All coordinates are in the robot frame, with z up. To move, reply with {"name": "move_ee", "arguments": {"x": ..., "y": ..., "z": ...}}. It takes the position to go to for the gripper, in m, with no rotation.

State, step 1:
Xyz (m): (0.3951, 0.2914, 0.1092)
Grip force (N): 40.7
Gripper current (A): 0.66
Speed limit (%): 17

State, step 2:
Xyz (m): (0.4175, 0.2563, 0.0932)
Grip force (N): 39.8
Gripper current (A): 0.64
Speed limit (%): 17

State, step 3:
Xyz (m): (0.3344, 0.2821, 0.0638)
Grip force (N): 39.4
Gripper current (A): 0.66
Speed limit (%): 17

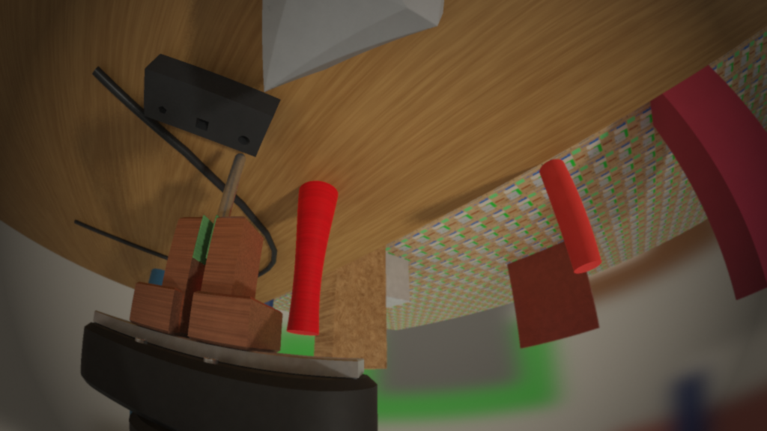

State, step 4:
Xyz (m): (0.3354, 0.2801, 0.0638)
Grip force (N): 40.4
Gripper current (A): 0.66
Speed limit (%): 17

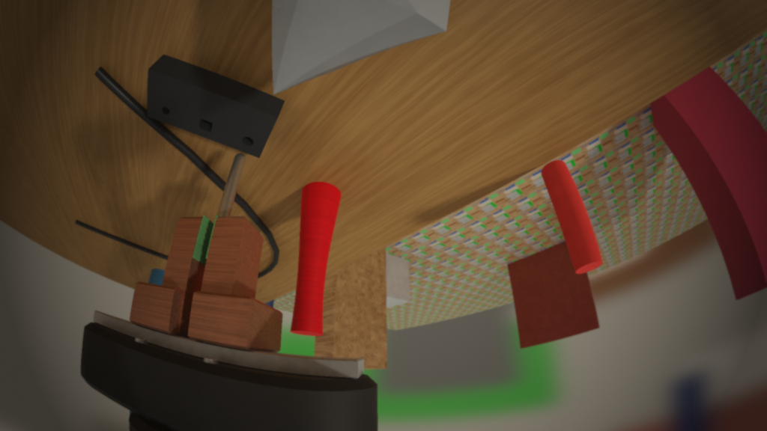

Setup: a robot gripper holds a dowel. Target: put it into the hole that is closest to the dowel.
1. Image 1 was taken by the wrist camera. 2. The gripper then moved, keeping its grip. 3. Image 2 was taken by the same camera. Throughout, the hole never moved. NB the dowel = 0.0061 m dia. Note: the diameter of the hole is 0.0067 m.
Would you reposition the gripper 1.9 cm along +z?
{"name": "move_ee", "arguments": {"x": 0.3354, "y": 0.2801, "z": 0.0828}}
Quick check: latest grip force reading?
40.4 N
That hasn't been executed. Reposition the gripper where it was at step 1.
{"name": "move_ee", "arguments": {"x": 0.3951, "y": 0.2914, "z": 0.1092}}
